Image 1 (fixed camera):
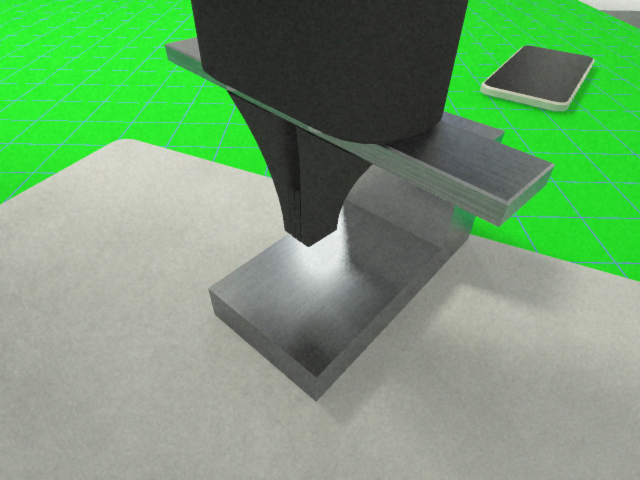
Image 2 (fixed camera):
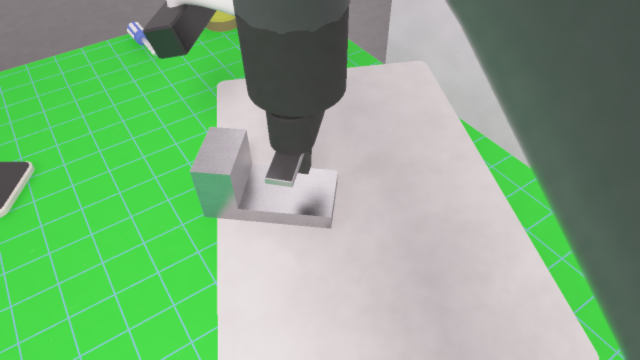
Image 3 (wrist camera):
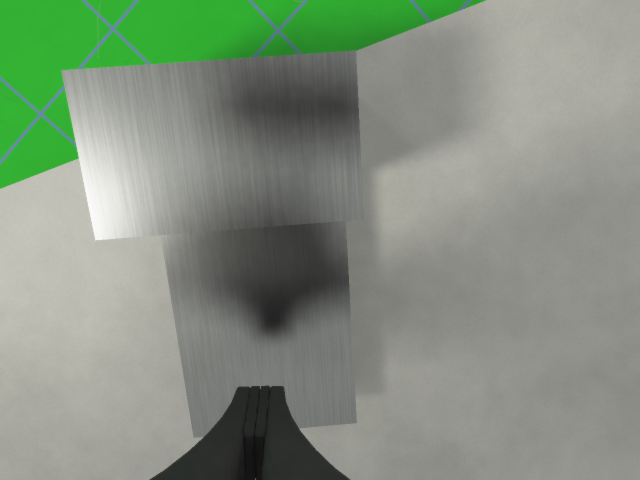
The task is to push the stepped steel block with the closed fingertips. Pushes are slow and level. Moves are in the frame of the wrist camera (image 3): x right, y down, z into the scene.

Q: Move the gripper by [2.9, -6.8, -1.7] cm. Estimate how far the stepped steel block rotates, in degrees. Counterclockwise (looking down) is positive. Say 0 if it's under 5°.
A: 15
